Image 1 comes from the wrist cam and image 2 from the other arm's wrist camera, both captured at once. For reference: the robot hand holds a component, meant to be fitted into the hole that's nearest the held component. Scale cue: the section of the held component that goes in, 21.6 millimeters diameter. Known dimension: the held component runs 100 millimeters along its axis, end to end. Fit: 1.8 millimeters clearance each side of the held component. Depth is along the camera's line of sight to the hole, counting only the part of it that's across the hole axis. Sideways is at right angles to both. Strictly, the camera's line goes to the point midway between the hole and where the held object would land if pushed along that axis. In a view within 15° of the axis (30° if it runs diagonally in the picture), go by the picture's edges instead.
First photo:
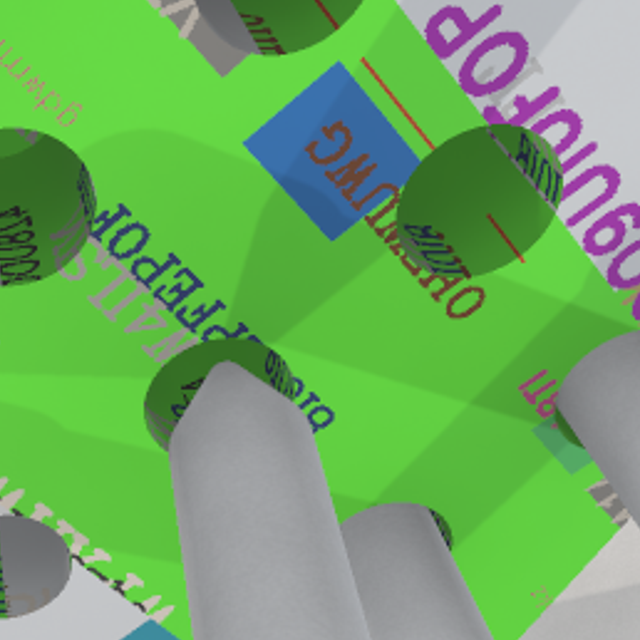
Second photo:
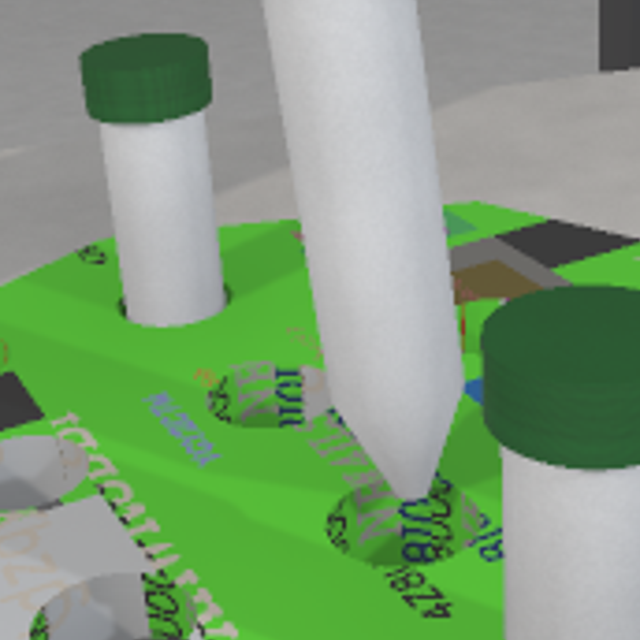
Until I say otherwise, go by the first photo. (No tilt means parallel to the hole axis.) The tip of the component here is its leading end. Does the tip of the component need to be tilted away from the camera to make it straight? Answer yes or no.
no

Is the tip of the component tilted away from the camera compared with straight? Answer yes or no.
yes

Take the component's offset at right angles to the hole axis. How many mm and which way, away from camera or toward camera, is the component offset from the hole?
6 mm toward the camera.

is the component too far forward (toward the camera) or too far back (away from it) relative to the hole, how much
too far forward, 6 mm

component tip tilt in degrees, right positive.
5

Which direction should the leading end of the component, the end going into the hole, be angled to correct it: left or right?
left

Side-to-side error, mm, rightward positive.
2 mm
